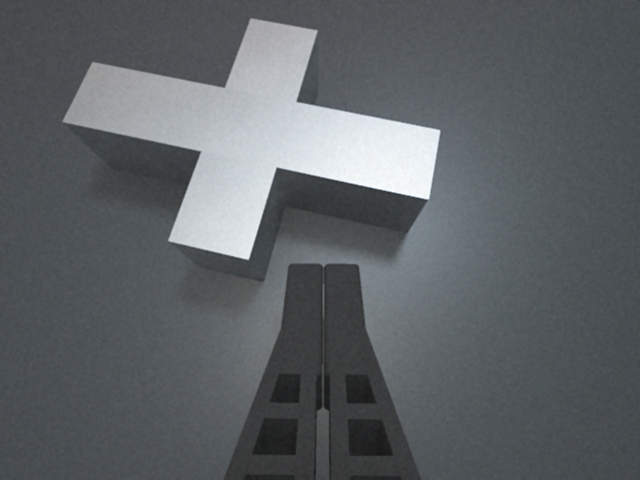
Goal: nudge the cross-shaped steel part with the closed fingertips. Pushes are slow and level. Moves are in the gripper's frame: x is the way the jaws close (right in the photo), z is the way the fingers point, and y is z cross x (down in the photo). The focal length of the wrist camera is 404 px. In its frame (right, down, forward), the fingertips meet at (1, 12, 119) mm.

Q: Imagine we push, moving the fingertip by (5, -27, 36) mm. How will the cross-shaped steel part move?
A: It slides, and turns counterclockwise by about 20° (seen from above).

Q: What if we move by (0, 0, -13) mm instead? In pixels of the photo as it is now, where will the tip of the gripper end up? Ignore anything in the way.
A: (323, 313)

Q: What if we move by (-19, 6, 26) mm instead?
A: (269, 246)

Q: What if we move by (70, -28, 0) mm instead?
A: (600, 201)

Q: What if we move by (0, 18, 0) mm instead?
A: (323, 324)

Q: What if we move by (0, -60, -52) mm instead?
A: (324, 172)
